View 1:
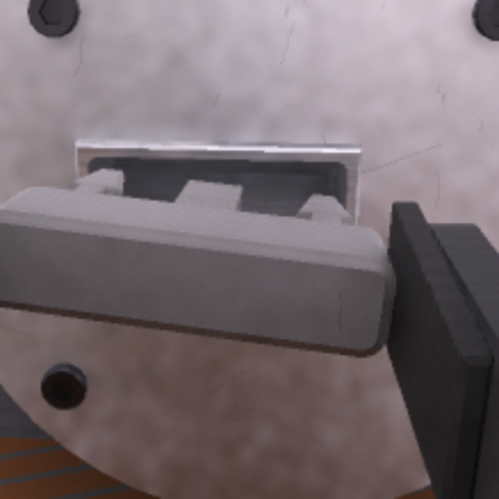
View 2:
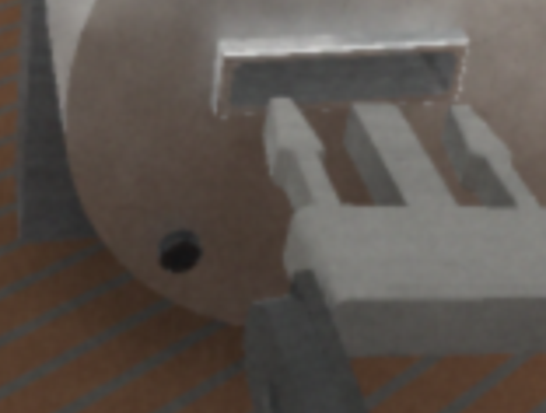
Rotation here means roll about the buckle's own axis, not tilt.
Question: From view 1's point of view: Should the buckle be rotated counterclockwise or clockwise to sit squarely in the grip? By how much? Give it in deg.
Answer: Counterclockwise, 6.1°

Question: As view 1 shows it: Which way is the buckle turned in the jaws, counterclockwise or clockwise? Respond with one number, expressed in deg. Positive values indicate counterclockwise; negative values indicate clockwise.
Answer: -6.1

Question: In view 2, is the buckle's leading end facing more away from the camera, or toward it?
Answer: Away

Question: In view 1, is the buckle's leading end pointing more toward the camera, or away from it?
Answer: Away

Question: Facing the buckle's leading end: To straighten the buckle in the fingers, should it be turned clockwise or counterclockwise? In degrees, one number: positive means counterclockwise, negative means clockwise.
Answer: -6.1
